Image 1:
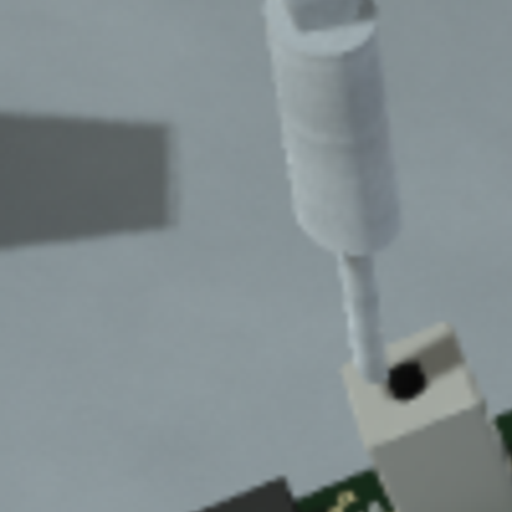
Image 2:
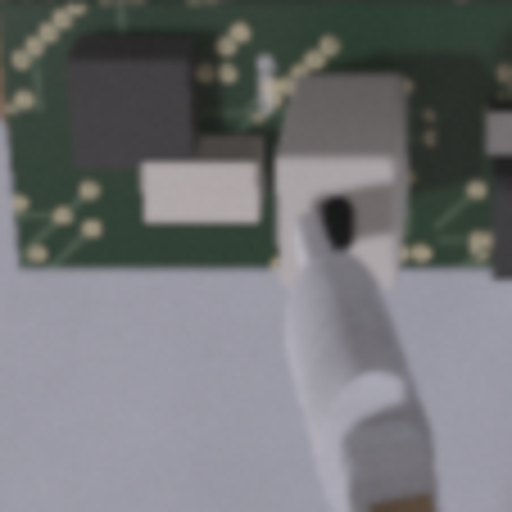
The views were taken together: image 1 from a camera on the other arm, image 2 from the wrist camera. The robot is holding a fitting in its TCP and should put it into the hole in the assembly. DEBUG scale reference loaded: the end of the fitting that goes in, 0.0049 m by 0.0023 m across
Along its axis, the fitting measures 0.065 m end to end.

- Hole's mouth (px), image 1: (407, 380)
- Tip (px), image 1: (371, 368)
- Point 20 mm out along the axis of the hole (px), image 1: (320, 188)
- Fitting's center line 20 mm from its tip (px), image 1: (341, 156)
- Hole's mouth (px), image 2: (337, 224)
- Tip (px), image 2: (308, 236)
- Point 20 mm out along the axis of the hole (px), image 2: (317, 352)
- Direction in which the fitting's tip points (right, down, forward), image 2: [-0.24, -0.34, 0.91]
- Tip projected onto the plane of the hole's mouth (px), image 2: (310, 222)
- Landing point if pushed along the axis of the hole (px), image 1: (381, 390)
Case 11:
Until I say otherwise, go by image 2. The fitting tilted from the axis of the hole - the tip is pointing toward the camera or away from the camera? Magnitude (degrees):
3° away
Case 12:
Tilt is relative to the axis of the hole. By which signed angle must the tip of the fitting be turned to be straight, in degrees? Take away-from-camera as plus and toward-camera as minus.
-3°
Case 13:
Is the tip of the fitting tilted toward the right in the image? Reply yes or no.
no
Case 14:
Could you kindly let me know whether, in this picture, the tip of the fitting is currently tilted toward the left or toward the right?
The tip is tilted toward the left.
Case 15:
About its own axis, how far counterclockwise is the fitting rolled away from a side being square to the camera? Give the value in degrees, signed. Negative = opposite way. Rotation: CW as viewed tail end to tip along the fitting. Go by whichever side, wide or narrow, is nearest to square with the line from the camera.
-10
